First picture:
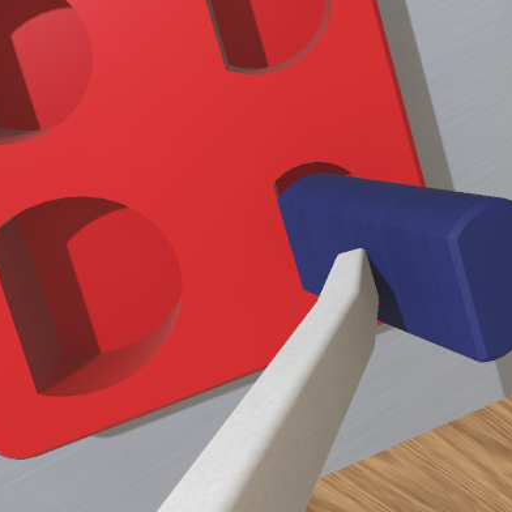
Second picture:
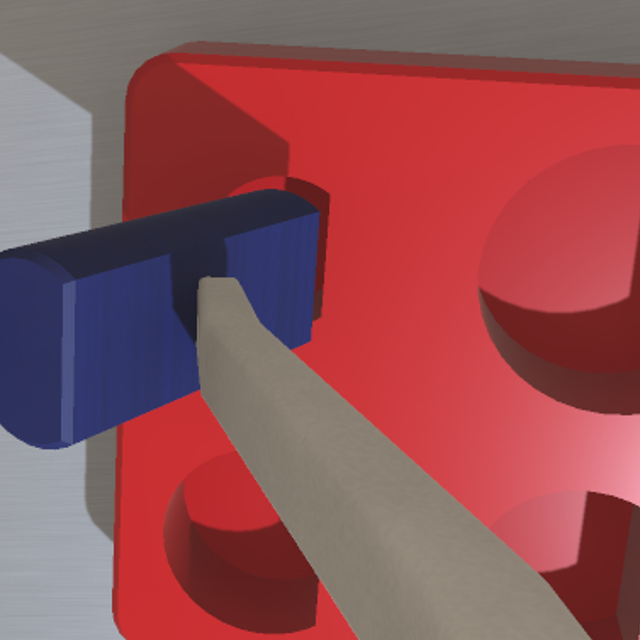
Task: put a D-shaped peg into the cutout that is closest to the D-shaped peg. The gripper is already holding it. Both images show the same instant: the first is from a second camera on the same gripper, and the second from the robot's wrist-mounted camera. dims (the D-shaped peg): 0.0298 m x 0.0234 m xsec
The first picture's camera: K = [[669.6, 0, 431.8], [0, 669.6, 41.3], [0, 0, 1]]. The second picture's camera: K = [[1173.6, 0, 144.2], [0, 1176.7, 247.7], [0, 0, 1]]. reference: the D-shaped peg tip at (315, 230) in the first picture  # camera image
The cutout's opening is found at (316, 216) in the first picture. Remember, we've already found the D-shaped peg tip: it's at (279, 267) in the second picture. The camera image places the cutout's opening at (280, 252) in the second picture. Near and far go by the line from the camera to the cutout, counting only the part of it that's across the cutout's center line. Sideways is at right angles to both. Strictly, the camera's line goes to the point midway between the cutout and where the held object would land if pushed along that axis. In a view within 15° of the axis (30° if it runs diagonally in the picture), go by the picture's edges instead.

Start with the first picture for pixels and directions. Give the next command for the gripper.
Swing the D-shaped peg's back end 26 deg to the left, pivoting on its tip. Move the D-shaped peg 1 mm to the right. Then push it straight in.
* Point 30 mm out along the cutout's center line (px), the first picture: (327, 251)
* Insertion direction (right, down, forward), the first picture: [-0.26, -0.03, 0.97]
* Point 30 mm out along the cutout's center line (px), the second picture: (259, 297)
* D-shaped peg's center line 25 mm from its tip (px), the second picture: (199, 294)
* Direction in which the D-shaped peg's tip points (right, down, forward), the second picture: [0.64, -0.17, 0.75]
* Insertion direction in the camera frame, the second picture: [0.23, -0.25, 0.94]
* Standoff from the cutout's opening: 11 mm
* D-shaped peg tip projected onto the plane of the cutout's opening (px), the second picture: (286, 252)
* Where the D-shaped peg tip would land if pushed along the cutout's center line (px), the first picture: (312, 218)
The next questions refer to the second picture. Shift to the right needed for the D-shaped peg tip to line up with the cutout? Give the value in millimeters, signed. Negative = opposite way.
-1
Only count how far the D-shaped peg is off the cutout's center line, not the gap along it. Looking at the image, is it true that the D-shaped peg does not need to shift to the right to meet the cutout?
Yes
